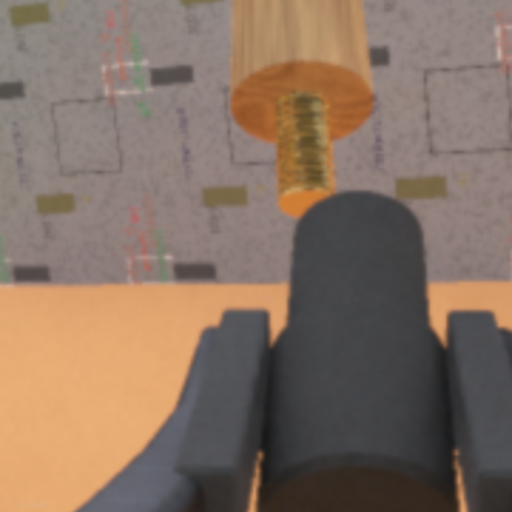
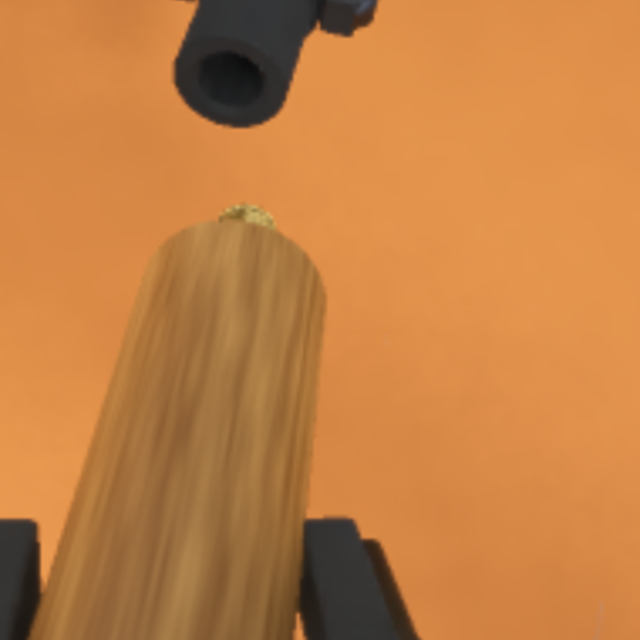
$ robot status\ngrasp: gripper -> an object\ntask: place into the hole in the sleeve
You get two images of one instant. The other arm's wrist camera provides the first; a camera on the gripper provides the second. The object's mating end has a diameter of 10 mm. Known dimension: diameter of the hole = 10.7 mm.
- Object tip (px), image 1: (306, 204)
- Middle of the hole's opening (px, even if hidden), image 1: (358, 239)
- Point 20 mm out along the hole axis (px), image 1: (358, 154)
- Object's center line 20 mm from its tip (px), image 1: (302, 107)
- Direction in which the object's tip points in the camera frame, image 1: [0.06, 0.85, -0.53]
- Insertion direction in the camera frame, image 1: [-0.02, 0.62, -0.79]
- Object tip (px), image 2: (246, 231)
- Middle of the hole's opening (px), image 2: (229, 84)
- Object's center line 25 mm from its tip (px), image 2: (228, 322)
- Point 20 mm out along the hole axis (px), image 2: (196, 174)
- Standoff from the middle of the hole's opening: 20 mm
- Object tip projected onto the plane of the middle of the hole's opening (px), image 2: (273, 143)
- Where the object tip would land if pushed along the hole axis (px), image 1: (300, 289)

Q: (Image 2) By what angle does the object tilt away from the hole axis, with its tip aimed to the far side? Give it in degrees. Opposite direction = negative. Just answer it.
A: 20

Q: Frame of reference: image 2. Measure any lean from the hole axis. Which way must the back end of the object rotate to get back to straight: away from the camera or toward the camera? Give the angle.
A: Away from the camera, 20°

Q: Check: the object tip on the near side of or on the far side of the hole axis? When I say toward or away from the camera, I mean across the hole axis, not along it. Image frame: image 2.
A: Far side

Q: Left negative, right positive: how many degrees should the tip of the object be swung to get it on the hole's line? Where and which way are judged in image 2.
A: 2°

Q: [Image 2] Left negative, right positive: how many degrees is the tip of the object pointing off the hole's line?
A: -2°
